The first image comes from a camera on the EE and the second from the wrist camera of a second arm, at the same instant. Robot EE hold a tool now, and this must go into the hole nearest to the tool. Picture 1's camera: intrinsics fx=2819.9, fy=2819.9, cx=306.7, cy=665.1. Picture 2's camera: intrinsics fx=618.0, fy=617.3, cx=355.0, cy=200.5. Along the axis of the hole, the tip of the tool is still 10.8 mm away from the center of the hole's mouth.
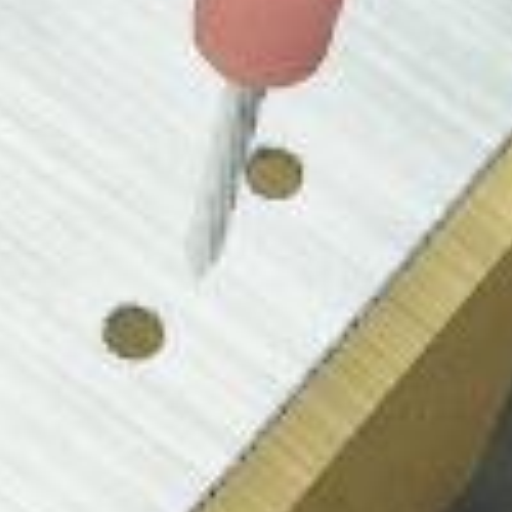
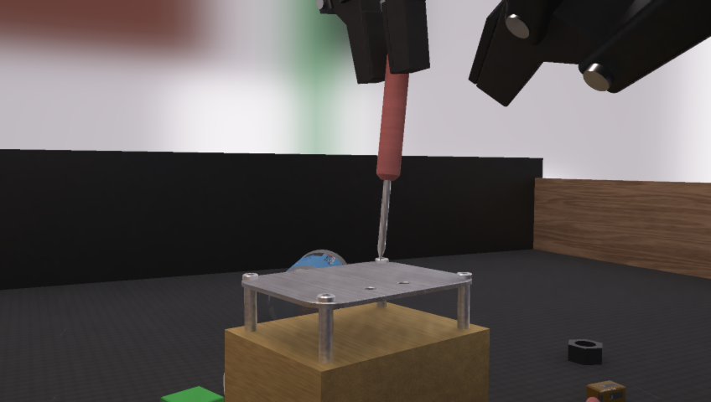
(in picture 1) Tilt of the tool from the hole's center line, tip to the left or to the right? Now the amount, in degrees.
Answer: left, 3.7°

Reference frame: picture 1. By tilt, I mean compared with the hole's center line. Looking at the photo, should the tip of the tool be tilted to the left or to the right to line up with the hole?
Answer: To the right.

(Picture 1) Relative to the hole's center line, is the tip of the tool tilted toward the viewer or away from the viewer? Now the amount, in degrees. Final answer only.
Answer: toward, 4.4°

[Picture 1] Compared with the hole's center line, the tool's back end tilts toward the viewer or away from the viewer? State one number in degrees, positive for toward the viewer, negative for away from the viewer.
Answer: -4.4
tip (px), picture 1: [195, 279]
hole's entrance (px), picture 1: [134, 330]
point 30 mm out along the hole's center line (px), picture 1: [151, 143]
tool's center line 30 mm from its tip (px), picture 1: [256, 46]
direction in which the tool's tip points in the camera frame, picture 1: [-0.16, 0.36, 0.92]
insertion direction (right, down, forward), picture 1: [-0.10, 0.30, 0.95]
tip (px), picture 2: [380, 260]
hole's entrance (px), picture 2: [369, 288]
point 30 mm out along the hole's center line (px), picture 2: [370, 208]
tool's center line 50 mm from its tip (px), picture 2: [392, 126]
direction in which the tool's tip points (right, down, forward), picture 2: [-0.09, 1.00, 0.00]
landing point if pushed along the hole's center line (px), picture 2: [380, 289]
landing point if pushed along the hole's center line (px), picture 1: [187, 340]
